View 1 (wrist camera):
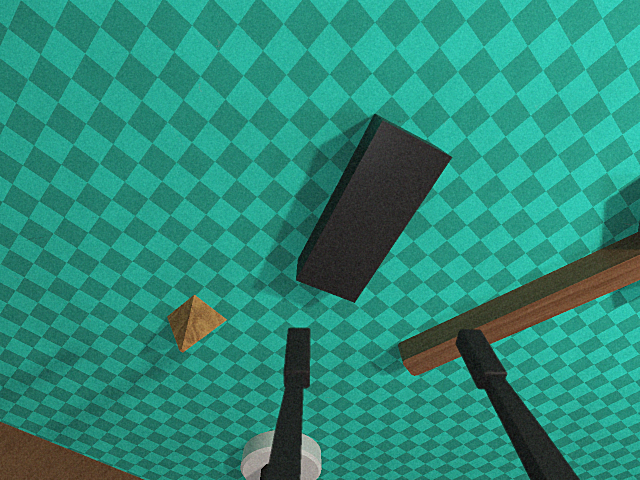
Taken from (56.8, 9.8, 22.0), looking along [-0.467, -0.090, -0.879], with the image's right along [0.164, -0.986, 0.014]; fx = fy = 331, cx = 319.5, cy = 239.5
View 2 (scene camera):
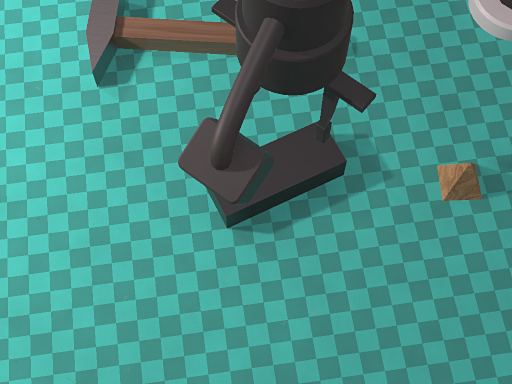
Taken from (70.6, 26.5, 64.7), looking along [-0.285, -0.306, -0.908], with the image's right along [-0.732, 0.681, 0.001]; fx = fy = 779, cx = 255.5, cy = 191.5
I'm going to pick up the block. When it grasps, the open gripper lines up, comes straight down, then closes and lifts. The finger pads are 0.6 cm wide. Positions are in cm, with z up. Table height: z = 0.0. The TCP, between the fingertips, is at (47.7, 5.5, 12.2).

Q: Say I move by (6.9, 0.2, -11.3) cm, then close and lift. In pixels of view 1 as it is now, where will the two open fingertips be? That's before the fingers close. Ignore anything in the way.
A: (326, 113) and (423, 116)

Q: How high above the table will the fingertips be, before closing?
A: 0.9 cm

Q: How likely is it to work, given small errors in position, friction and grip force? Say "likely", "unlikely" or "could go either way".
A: unlikely
